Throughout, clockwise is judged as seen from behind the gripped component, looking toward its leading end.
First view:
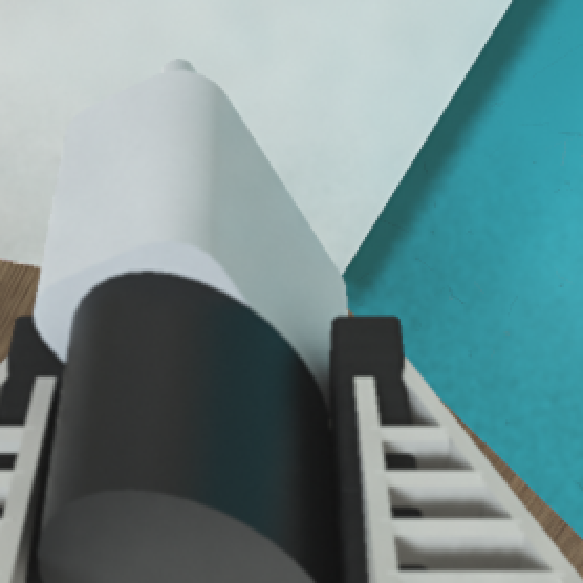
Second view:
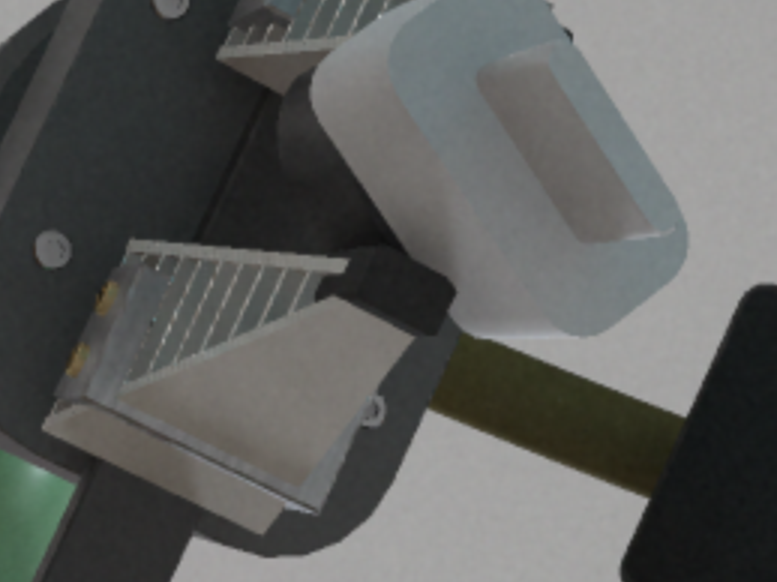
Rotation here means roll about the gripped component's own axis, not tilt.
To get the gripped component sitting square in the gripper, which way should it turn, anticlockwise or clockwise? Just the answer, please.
clockwise

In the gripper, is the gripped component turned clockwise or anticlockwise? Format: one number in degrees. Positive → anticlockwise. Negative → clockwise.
28.0
